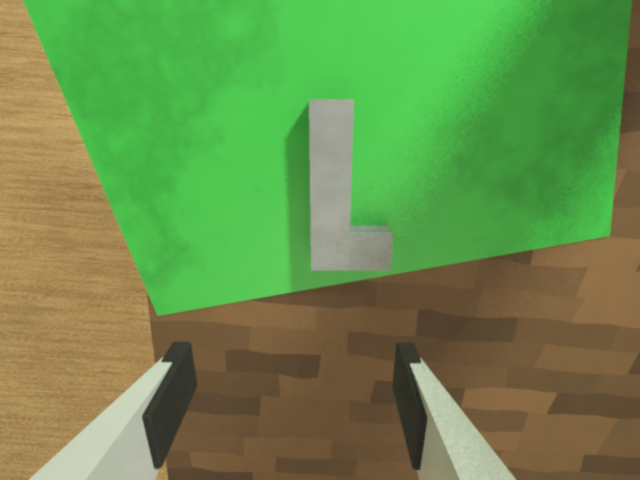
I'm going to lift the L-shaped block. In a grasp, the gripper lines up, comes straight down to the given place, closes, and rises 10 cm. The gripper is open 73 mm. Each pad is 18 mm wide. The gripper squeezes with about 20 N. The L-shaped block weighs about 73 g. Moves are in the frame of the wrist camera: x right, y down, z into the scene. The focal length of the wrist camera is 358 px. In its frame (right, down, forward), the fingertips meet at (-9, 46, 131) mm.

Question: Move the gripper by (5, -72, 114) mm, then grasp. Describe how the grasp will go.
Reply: It's held firmly, and lifts cleanly.

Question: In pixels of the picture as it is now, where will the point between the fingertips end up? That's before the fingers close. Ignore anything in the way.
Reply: (314, 201)

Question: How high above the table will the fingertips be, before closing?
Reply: 14 mm

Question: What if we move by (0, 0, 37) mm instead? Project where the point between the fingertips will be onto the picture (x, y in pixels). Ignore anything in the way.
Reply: (299, 337)

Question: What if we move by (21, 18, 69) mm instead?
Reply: (341, 353)
